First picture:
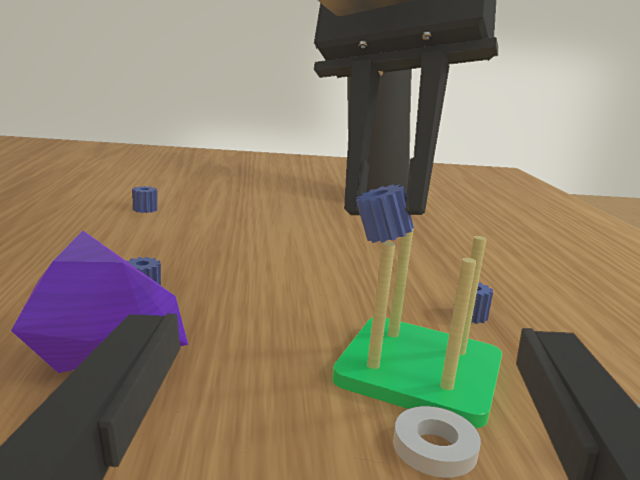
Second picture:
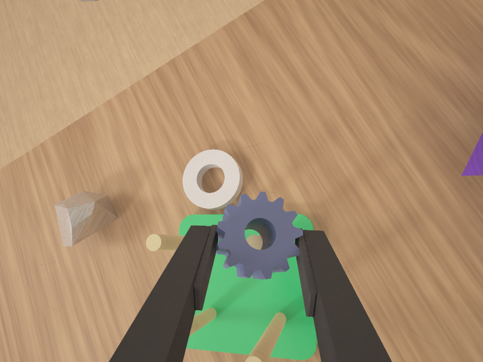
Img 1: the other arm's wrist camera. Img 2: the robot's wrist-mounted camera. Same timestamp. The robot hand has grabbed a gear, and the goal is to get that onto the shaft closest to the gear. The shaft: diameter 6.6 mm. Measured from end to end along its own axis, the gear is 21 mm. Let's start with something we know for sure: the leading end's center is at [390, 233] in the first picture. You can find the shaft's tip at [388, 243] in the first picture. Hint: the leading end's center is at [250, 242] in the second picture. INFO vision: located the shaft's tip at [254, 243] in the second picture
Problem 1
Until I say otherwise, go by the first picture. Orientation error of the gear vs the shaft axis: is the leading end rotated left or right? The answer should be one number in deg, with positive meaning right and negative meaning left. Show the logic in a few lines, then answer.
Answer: Leading end at [390, 233]
20 mm back along its center line: [380, 195]
If it were straight, that would be at [395, 194]
The difference has a component of 14.8 px left
At about 2.07 px/mm, that's 14.8 / 2.07 = 7.1 mm
Its tail end leans asin(7.1 / 20) = 21° that way, so its leading end points right
=> 21
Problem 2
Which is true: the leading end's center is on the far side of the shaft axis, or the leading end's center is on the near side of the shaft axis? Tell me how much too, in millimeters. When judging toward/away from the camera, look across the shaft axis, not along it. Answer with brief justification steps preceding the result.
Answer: Leading end at [390, 233], shaft at [388, 243]
Gap along the axis ≈ 5.7 mm
Pushed straight on, it lands at [388, 244]
Its miss has a component of 0.4 px to the near side
Scale that way ≈ 0.64 px/mm
Offset = 0.4 / 0.64 = 0.6 mm
=> 0.6 mm to the near side
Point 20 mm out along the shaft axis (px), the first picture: [393, 205]
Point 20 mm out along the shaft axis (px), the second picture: [240, 243]
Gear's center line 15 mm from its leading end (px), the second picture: [256, 236]
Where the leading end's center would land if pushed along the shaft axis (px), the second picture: [253, 242]
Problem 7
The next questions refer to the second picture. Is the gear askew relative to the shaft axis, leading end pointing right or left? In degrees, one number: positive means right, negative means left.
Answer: -20
